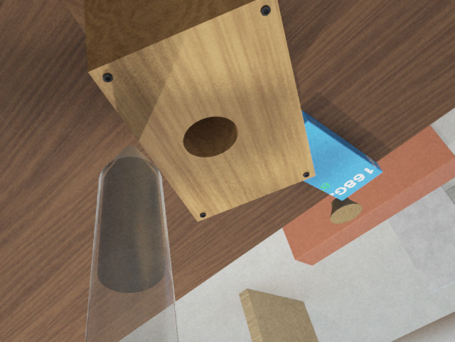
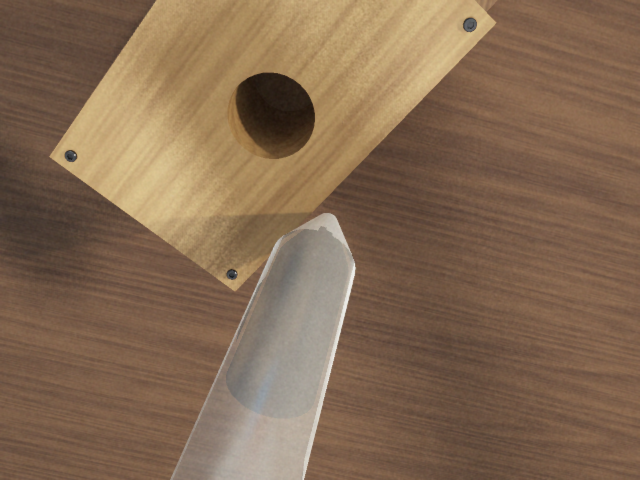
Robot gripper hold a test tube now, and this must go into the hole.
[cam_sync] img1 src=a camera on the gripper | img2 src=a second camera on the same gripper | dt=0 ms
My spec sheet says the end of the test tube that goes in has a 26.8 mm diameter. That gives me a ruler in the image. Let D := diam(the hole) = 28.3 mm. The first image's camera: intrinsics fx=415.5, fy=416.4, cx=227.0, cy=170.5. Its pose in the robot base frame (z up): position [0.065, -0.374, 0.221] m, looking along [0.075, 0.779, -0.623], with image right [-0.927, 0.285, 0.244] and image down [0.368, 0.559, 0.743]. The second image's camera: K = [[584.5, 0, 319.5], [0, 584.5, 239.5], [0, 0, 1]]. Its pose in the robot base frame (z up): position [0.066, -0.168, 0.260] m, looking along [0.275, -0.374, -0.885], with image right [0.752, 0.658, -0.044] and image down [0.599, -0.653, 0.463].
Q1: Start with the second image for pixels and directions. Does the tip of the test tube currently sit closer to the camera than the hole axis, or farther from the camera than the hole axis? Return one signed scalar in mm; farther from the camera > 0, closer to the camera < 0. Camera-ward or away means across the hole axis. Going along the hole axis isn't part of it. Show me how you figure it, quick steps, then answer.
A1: The second image: tip at (327, 220), hole at (271, 117)
The first image: tip at (130, 151), hole at (210, 137)
Let g be the gap along the axis, d the offset away from the second image's camera, and s the offset to the right in the second image
s ≈ 25.4 mm
In the second image it looks 24.1 mm out along the axis: 0.3 g + 0.93 d - 0.21 s = 24.1
In the first image it looks -5.4 mm out along the axis: 0.72 g - 0.56 d + 0.4 s = -5.4
Solving: g = 2.4 mm, d = 30.9 mm
=> 30.9
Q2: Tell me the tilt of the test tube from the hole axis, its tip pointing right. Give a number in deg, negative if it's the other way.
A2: 7
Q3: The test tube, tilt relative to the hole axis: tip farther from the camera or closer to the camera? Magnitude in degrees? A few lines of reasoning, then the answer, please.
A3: If it were straight, the test tube would be seen about 26° from end-on
It's seen about 36° from end-on
Its back end leans 36 - 26 = 10° farther from the camera, so its tip points closer to the camera
=> 10 degrees closer
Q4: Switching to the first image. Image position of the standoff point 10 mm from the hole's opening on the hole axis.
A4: (215, 152)
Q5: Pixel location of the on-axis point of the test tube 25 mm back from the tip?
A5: (130, 183)
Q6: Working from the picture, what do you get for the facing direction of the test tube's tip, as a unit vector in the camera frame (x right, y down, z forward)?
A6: [-0.19, -0.59, 0.78]
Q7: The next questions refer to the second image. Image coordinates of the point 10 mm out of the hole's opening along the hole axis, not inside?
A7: (267, 126)
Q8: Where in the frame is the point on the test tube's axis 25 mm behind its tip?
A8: (312, 265)
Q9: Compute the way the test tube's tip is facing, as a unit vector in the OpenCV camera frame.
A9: [0.20, -0.59, 0.78]
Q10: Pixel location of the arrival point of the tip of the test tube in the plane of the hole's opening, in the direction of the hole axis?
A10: (328, 218)
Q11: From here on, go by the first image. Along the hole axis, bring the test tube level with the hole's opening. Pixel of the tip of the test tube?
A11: (130, 148)
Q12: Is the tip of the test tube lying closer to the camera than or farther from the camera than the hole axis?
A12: closer
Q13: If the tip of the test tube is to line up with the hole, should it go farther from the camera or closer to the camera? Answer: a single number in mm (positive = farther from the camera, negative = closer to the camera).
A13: 5.0
